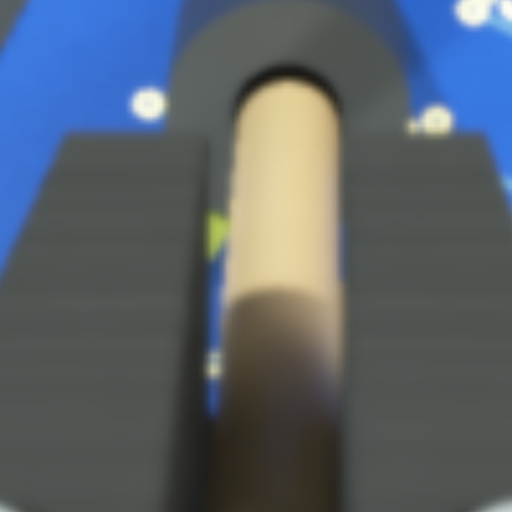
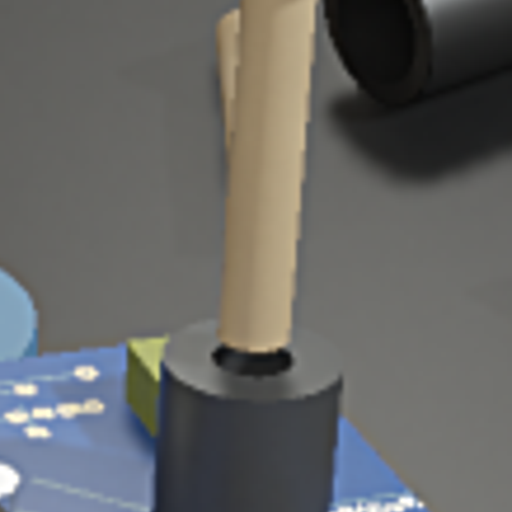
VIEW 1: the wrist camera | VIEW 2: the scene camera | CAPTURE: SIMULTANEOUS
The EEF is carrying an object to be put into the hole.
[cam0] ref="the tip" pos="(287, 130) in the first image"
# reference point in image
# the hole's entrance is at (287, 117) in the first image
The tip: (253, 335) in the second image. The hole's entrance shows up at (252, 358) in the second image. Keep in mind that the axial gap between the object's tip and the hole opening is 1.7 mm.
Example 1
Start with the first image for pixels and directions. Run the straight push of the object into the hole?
Yes. It's lined up and straight, so slide it straight in.

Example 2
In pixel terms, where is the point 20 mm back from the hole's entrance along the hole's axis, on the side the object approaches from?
(282, 272)

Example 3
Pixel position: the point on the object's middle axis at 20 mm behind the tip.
(281, 289)

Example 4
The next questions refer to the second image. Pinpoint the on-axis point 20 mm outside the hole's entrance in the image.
(272, 88)

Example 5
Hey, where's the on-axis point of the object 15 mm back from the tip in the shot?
(268, 133)

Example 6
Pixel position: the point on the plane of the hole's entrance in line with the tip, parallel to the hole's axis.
(251, 358)

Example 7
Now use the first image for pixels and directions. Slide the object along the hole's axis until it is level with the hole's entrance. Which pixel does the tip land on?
(288, 118)
